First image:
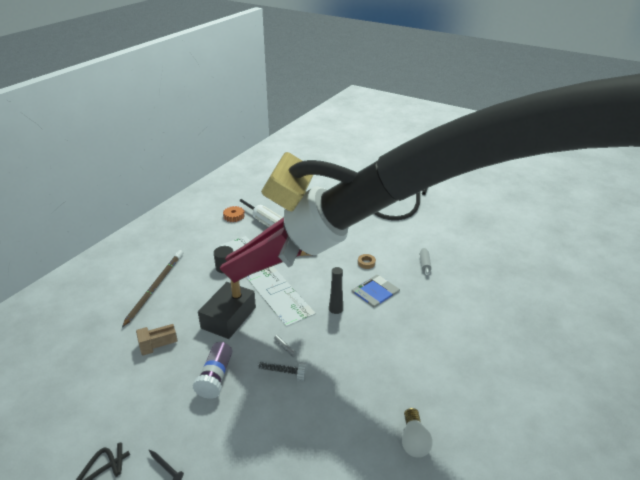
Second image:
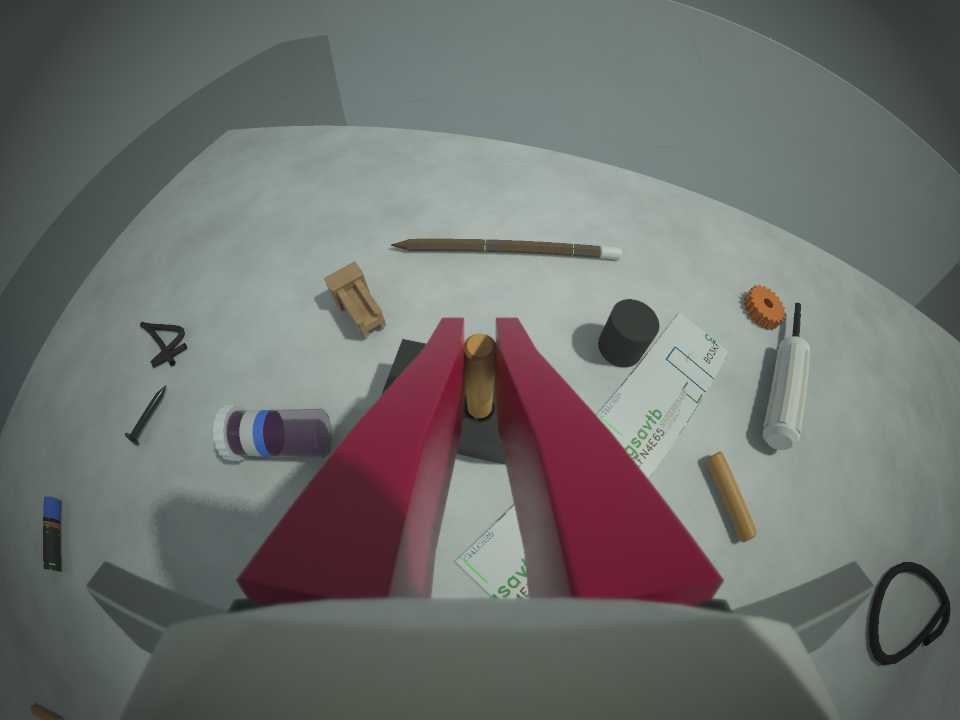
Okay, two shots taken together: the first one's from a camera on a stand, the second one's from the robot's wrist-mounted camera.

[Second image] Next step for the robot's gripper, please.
It's lined up and straight, so guide it straight in.
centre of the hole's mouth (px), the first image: [236, 295]
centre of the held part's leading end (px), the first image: [236, 295]
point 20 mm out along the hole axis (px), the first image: [235, 282]
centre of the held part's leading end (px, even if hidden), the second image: [479, 407]
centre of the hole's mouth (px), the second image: [479, 408]
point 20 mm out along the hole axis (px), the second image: [479, 386]
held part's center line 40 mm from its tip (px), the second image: [479, 358]
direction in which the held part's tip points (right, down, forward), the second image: [0.00, 0.49, 0.87]
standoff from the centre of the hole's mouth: 0.2 mm
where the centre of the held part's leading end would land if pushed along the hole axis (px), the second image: [479, 407]
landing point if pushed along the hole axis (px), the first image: [236, 295]
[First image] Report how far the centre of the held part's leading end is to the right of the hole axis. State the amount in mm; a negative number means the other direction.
-0.1
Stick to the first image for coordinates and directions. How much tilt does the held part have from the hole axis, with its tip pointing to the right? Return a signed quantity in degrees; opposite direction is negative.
0
